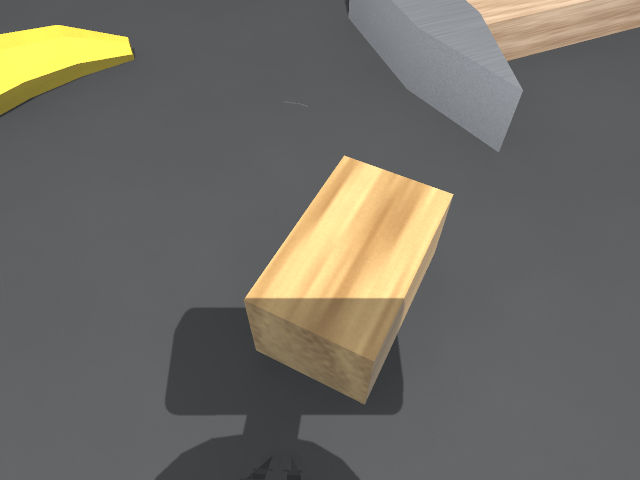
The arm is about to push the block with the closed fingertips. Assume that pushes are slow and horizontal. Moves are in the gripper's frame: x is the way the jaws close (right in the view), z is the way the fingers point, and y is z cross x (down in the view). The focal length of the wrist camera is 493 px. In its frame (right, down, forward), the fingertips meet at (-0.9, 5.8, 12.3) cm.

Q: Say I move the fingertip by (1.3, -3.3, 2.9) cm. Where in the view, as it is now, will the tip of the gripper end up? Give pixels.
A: (338, 317)

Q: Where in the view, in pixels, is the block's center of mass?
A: (353, 272)

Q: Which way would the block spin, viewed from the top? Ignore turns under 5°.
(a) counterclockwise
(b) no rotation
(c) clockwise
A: b
